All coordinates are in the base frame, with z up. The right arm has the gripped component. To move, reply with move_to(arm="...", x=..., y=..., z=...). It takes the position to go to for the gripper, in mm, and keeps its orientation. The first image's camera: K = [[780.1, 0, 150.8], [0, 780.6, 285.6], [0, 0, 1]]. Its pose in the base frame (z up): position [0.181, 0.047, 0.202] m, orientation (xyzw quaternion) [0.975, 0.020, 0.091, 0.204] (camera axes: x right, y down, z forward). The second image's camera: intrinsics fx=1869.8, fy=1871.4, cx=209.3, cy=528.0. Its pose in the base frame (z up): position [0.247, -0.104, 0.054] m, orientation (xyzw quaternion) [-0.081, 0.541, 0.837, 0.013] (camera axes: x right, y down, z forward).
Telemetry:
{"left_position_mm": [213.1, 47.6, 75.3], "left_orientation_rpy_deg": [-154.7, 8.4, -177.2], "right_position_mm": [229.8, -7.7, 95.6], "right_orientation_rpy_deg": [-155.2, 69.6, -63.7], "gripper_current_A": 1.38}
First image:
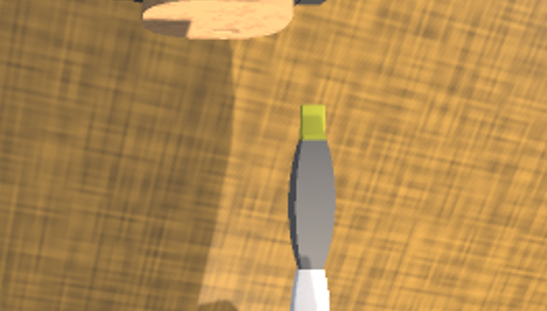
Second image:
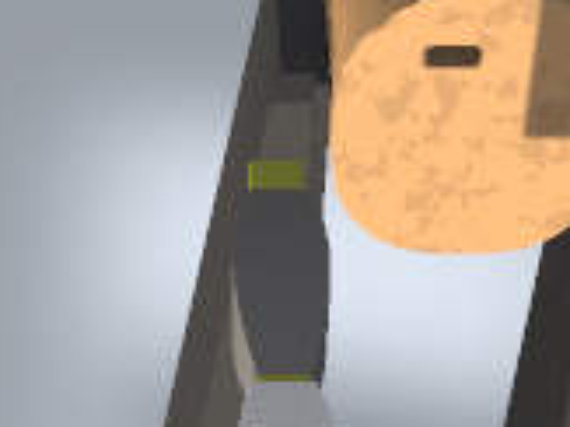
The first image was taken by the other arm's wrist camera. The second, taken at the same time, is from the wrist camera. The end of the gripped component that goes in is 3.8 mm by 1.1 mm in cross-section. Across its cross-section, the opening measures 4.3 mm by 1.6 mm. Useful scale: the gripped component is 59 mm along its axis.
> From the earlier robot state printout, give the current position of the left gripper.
[213.1, 47.6, 75.3]
